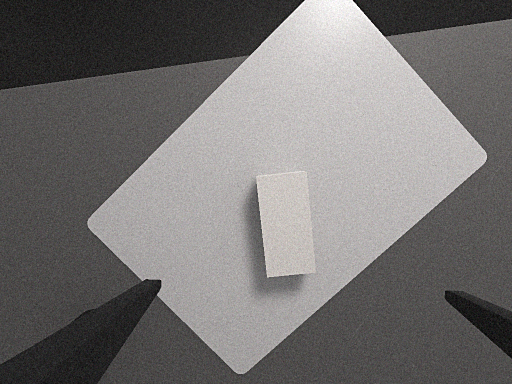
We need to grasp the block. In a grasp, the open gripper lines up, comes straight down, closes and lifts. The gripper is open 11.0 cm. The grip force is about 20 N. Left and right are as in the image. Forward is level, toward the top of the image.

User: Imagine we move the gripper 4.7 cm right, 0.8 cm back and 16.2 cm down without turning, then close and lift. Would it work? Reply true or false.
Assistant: false
